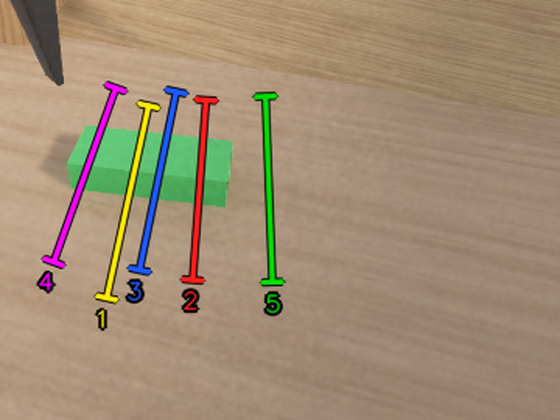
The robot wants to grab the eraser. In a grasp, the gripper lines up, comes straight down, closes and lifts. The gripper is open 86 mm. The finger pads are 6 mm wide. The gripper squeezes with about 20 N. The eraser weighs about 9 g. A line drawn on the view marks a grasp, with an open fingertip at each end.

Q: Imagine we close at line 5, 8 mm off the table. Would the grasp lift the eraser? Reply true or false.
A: false
